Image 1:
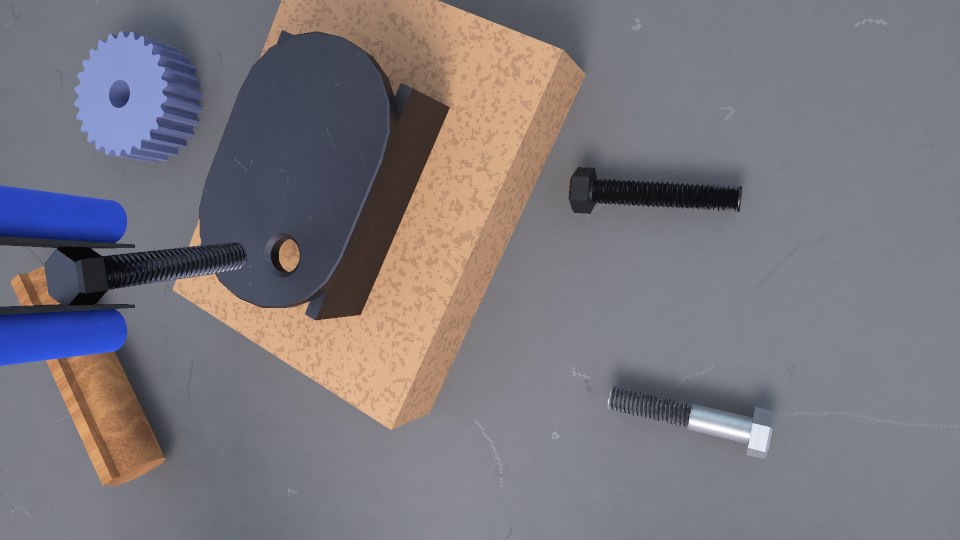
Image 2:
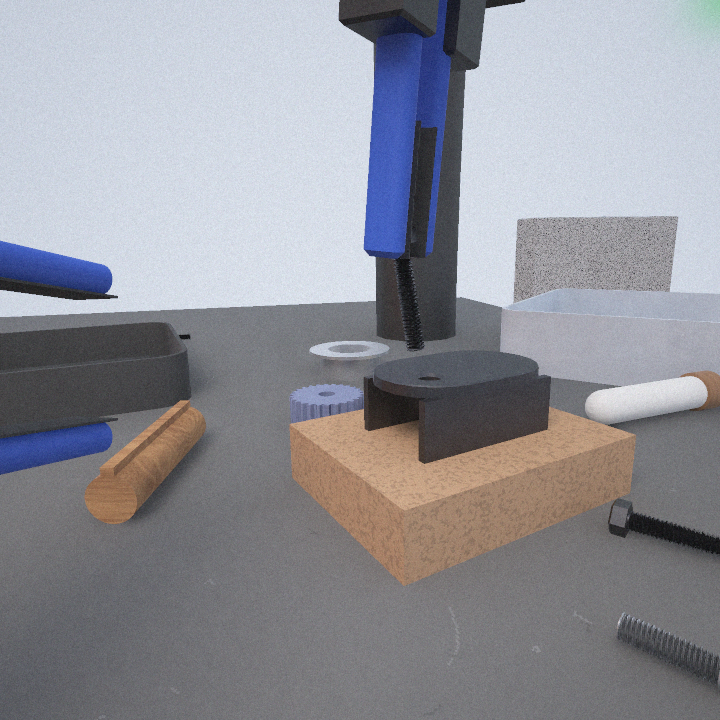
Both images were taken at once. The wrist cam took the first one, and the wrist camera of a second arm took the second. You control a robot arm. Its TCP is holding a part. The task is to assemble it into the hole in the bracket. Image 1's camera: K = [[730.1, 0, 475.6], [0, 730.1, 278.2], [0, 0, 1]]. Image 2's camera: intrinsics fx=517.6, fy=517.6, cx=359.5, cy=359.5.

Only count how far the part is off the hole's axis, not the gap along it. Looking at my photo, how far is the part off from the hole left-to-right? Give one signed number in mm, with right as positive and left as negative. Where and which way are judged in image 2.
-4.4 mm

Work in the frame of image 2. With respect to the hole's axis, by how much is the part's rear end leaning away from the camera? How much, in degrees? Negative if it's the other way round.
-3

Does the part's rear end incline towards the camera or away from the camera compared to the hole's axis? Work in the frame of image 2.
towards

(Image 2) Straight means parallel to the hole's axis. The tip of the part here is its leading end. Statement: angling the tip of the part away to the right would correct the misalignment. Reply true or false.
false

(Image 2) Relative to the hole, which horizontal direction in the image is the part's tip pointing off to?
Right

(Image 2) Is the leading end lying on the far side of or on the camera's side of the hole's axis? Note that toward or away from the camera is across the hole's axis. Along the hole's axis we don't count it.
far side
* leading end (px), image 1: (237, 256)
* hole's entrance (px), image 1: (282, 255)
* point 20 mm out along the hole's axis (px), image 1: (216, 253)
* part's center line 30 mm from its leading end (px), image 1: (103, 273)
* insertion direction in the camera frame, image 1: [0.37, -0.02, 0.93]
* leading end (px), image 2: (415, 348)
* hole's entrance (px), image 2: (429, 376)
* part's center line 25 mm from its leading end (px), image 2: (403, 270)
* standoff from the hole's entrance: 8.5 mm
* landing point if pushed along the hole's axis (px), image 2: (415, 374)
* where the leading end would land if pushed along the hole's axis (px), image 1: (263, 256)
